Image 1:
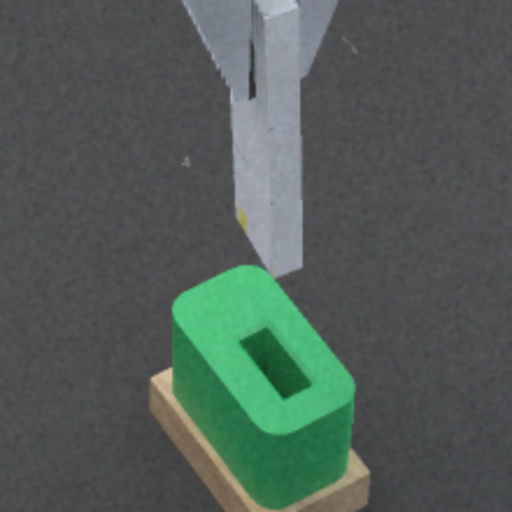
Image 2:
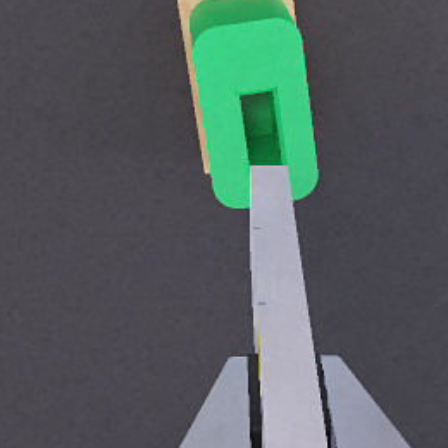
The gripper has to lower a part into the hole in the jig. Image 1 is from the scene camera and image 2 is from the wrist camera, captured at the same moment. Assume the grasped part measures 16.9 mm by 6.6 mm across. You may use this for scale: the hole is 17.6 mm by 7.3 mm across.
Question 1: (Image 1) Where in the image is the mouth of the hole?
[275, 360]
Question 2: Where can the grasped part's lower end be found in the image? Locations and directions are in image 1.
[269, 242]
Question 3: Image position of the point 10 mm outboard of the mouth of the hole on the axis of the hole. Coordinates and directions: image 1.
[276, 331]
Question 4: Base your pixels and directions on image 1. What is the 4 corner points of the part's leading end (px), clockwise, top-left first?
[236, 217], [266, 205], [303, 268], [272, 280]
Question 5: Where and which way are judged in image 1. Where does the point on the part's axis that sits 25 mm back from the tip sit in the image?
[267, 165]
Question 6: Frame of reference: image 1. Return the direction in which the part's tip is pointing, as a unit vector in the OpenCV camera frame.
[0.02, 0.60, 0.80]
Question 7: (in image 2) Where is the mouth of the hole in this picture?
[261, 132]
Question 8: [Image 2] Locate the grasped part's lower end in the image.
[268, 208]
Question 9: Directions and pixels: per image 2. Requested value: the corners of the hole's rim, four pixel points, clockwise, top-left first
[239, 97], [273, 92], [283, 167], [250, 172]
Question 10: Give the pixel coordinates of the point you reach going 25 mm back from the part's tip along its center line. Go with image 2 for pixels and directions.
[274, 276]
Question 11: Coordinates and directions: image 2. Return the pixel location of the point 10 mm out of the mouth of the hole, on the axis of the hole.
[266, 149]
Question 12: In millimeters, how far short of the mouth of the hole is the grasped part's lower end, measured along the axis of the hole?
40.2 mm
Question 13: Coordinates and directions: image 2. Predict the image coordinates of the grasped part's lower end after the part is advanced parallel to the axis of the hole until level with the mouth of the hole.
[249, 131]
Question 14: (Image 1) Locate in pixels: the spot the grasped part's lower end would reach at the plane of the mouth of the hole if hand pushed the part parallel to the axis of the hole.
[263, 363]
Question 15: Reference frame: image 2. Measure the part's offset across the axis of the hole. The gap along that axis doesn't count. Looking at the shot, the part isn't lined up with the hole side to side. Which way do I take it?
Right
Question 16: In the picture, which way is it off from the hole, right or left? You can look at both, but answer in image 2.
left
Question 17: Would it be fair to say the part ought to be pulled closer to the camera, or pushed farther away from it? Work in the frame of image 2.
pushed
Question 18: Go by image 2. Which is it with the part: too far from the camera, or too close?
Too close to the camera, 0.9 mm.
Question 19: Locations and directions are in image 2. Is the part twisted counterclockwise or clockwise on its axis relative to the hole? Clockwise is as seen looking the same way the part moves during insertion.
clockwise
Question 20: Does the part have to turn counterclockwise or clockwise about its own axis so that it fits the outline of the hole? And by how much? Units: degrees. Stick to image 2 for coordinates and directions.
7° counterclockwise
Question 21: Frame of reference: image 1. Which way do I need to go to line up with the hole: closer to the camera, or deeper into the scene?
Deeper into the scene.
